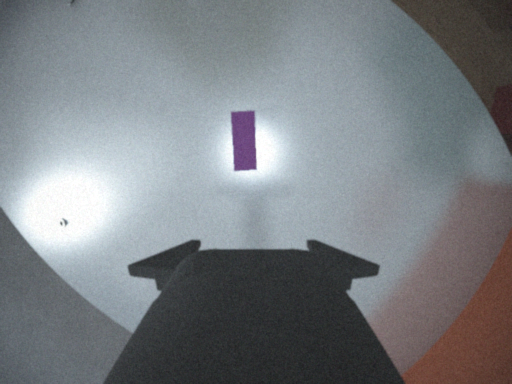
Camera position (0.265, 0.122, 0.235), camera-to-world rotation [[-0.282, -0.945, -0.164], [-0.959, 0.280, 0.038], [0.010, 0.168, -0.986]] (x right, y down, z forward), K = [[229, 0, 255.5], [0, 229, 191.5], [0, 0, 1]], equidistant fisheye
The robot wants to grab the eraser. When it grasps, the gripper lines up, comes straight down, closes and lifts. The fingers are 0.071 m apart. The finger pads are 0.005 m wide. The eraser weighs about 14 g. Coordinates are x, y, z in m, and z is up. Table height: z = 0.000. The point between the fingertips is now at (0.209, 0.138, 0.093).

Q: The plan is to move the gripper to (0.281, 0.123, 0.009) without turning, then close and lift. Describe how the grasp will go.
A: It's held firmly, and lifts cleanly.

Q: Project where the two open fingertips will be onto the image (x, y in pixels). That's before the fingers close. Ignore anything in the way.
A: (211, 139) and (283, 139)
